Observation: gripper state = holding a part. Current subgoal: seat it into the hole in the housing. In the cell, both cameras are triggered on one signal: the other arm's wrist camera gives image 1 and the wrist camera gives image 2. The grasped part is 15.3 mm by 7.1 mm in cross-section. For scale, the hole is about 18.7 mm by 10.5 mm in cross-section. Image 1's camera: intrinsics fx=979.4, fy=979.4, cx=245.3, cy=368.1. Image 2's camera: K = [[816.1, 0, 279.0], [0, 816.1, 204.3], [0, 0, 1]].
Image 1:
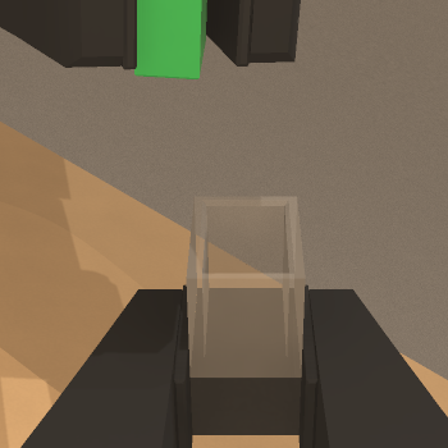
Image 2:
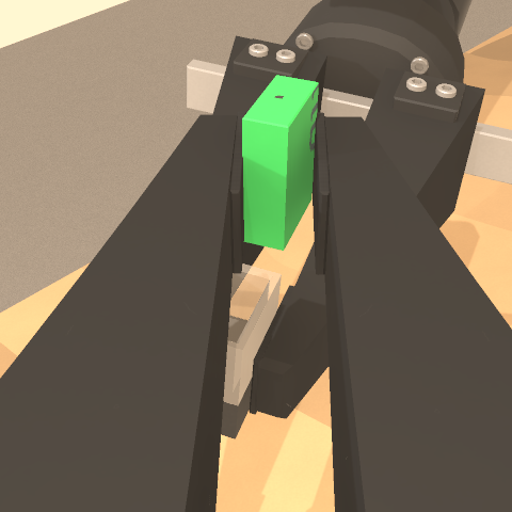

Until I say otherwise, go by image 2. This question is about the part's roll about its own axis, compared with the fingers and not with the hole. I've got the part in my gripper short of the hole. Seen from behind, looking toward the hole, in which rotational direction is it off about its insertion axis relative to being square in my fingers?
Clockwise
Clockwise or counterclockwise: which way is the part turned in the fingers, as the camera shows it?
clockwise
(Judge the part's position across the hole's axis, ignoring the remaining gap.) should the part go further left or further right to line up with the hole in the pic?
further left
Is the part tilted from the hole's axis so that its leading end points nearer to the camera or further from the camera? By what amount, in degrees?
0 degrees
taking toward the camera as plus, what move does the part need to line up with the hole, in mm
-4.0 mm
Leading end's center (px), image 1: (172, 57)
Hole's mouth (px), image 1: (245, 234)
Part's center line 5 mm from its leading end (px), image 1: (172, 13)
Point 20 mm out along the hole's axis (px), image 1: (245, 80)
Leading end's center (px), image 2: (278, 220)
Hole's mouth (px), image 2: (227, 299)
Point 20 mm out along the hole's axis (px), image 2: (233, 213)
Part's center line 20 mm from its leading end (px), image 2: (281, 115)
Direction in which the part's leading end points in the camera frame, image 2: [-0.03, 0.82, 0.58]
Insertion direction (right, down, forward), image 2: [-0.08, 0.82, 0.57]
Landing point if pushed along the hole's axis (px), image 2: (267, 317)
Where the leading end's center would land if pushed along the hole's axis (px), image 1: (179, 228)
